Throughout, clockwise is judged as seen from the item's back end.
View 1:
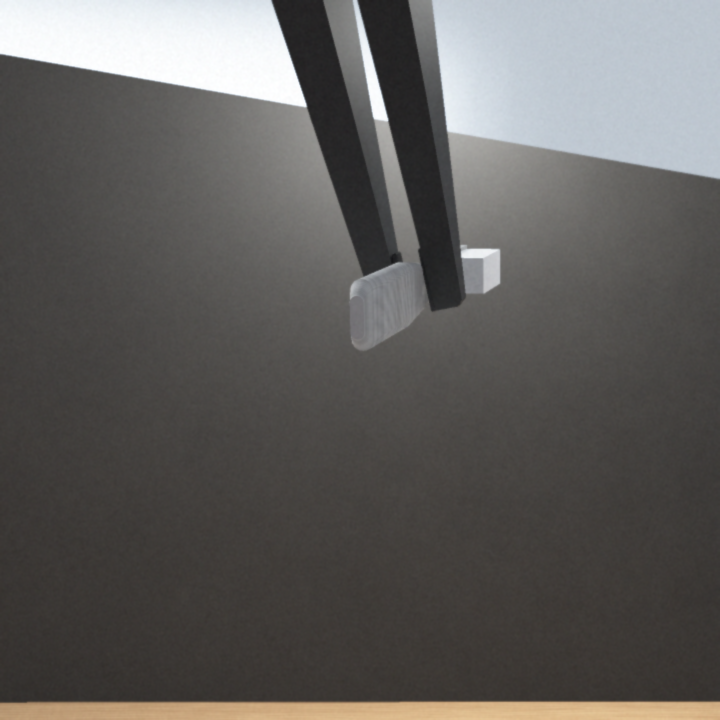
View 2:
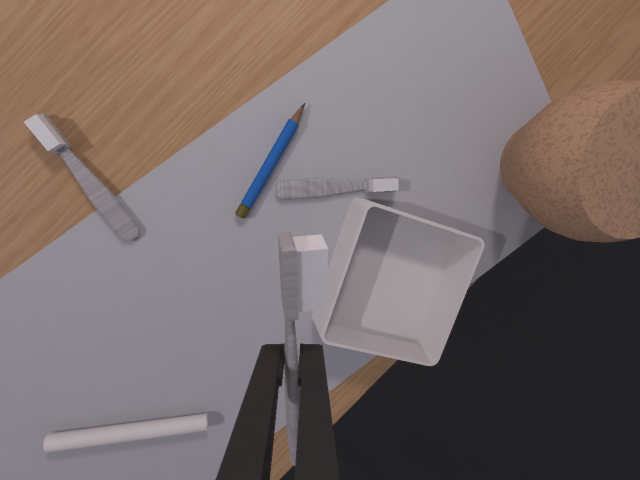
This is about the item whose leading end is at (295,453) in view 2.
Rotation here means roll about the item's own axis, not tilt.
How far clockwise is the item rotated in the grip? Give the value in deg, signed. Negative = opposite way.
-11.5
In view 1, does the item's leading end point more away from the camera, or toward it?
toward
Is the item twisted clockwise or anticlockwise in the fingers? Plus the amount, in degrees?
11.5° anticlockwise
